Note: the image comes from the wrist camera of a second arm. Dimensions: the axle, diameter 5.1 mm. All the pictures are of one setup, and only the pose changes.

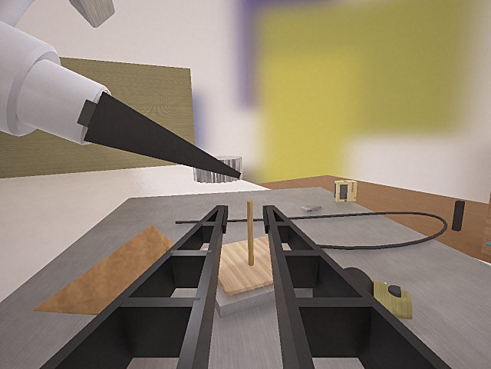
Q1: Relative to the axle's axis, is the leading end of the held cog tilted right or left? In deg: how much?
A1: 0°
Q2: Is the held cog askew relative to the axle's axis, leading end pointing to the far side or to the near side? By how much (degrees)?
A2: 0°
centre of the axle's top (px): (249, 201)
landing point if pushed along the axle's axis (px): (219, 197)

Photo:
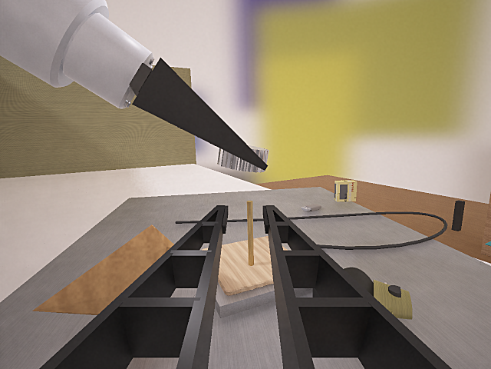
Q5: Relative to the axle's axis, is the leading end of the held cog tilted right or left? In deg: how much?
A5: left, 11°
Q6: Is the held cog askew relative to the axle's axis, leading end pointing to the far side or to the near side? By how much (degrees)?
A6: far side, 1°
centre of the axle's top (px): (249, 201)
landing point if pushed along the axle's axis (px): (242, 196)

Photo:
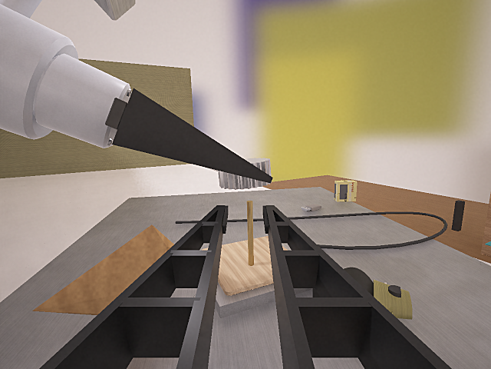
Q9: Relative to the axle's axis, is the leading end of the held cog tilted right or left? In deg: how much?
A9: right, 4°
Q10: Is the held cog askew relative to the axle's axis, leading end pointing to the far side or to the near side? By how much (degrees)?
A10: 0°
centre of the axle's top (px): (249, 201)
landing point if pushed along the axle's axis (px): (246, 201)

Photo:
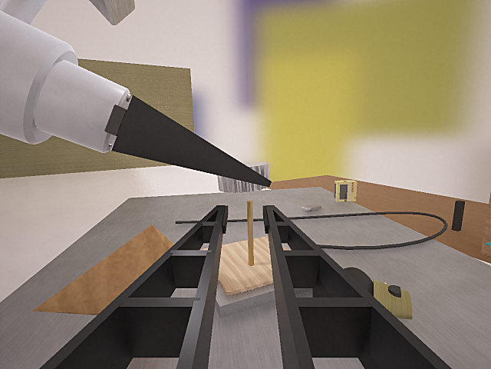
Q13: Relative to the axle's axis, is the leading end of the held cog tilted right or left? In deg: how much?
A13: right, 4°
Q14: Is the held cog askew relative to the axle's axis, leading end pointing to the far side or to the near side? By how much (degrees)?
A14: near side, 1°
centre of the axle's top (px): (249, 201)
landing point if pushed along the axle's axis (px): (245, 201)

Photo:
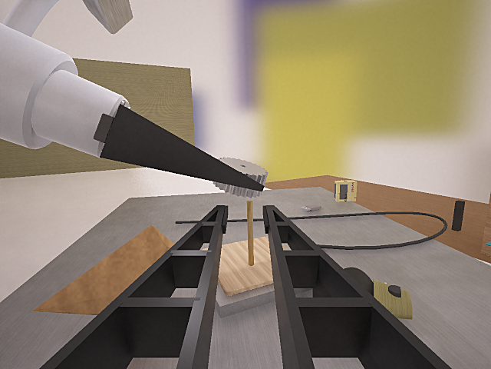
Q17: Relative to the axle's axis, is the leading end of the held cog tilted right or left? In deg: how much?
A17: left, 16°
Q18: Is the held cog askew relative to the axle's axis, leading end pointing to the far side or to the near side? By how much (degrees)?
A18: far side, 8°
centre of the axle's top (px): (249, 201)
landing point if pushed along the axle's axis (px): (237, 201)

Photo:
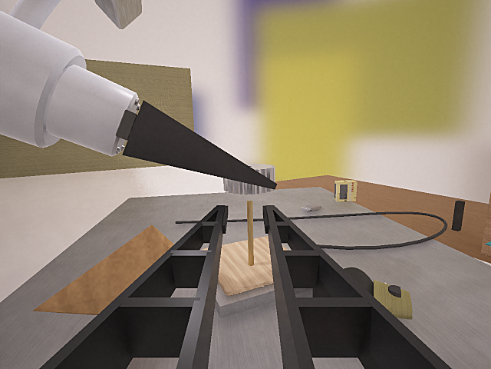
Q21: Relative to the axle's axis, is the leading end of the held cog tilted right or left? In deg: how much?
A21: 0°
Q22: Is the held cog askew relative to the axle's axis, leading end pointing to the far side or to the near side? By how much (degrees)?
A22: 0°
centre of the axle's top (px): (249, 201)
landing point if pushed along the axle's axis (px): (249, 201)

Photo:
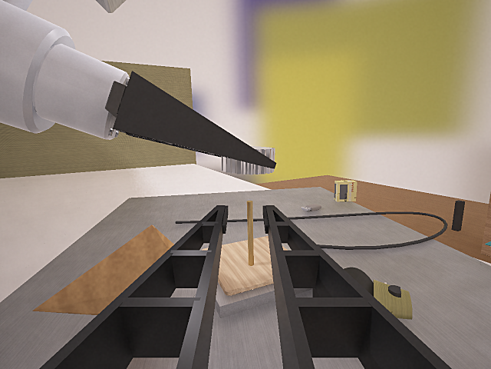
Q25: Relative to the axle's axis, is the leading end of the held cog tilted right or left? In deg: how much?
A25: left, 3°
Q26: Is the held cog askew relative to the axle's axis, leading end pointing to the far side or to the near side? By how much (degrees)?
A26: far side, 1°
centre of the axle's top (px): (249, 201)
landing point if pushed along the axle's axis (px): (248, 201)

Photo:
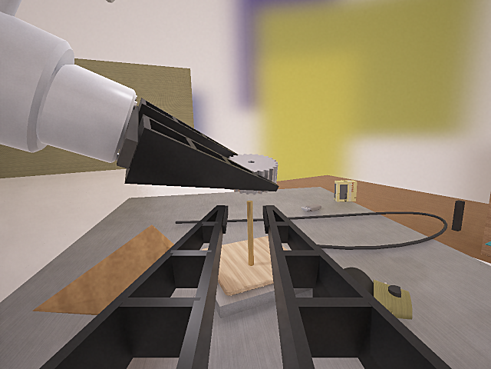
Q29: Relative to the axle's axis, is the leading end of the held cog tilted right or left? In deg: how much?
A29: left, 3°
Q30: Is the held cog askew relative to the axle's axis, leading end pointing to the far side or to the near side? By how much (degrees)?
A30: far side, 13°
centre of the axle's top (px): (249, 201)
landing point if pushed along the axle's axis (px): (250, 201)
